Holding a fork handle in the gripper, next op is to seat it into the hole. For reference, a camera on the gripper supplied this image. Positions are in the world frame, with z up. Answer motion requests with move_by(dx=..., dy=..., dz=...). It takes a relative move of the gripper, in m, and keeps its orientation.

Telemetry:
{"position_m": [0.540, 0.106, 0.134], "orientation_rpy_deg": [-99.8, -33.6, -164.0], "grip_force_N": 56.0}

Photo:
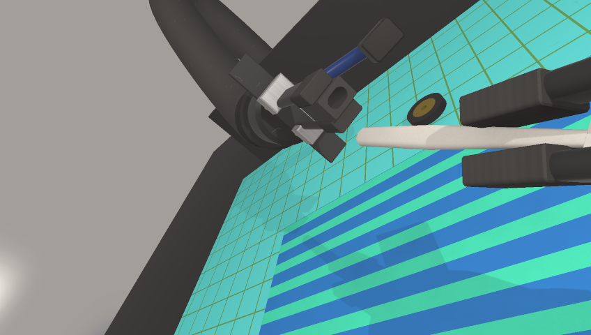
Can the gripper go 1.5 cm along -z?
move_by(dx=0.000, dy=0.000, dz=-0.015)
